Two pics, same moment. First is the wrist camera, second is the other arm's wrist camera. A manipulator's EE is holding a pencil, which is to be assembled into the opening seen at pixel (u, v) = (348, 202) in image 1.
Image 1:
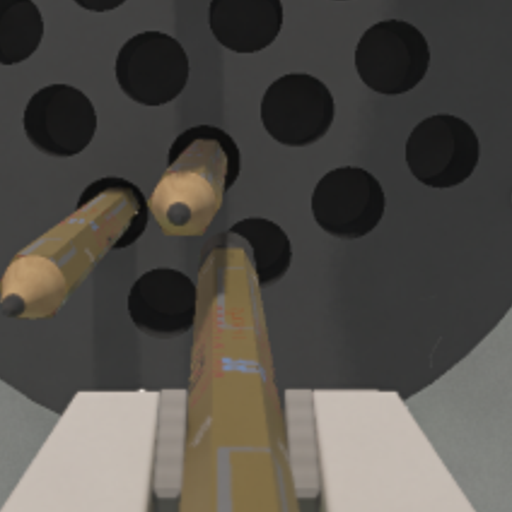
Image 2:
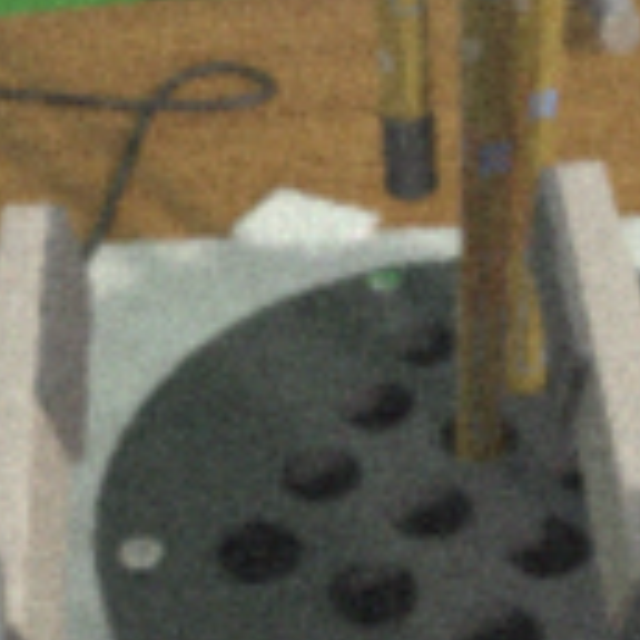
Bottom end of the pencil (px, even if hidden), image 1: (226, 257)
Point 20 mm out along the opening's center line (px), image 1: (357, 211)
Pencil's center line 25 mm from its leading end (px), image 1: (228, 286)
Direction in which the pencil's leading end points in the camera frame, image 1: [0.02, -0.18, 0.98]
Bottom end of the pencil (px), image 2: (411, 192)
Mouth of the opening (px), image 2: (321, 474)
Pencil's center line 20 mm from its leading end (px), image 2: (405, 77)
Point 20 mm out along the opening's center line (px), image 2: (314, 382)
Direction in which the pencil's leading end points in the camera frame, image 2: [0.06, 0.86, 0.50]
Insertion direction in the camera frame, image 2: [0.03, 0.85, 0.53]
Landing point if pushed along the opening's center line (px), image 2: (415, 407)
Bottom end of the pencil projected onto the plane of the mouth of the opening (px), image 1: (228, 229)
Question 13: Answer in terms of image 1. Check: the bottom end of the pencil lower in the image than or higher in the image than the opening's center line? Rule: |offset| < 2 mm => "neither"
Lower
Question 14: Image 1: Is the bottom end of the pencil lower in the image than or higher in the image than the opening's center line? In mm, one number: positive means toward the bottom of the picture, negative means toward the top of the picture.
5.3
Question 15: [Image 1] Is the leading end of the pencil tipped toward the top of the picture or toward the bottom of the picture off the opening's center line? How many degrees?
2.3° up
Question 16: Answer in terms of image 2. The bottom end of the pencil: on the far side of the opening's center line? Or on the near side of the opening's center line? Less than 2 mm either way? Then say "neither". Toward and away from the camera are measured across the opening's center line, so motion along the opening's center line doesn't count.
Far side
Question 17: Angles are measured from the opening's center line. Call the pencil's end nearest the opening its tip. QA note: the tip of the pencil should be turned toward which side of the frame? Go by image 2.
Left
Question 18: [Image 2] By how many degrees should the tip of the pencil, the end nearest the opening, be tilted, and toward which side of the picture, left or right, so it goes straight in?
1.9° to the left
